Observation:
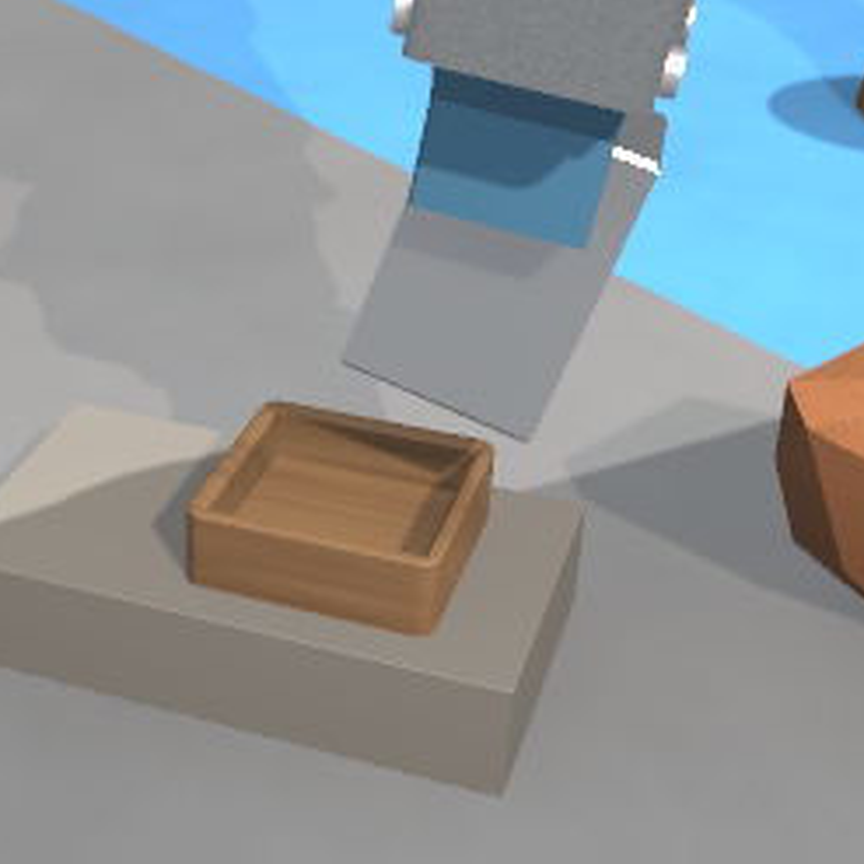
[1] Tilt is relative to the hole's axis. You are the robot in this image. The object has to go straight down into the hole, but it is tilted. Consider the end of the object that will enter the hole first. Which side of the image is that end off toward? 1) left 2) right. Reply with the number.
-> 1
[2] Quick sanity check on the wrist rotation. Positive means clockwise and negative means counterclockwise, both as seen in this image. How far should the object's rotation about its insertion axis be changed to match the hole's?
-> 5°
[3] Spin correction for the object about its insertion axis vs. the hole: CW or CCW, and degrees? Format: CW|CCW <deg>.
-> CW 5
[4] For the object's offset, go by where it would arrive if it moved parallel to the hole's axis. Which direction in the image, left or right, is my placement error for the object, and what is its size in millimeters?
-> Right, 10.6 mm
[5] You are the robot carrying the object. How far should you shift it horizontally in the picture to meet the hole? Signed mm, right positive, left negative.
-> -10.6 mm
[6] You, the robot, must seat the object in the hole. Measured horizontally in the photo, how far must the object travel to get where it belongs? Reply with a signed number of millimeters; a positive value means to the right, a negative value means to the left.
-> -10.6 mm
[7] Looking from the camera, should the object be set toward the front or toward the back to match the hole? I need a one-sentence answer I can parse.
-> It should be set toward the front.
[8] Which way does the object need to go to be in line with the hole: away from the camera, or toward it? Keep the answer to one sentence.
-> It needs to go toward the camera.
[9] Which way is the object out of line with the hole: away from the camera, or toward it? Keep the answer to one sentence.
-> It is out of line away from the camera.
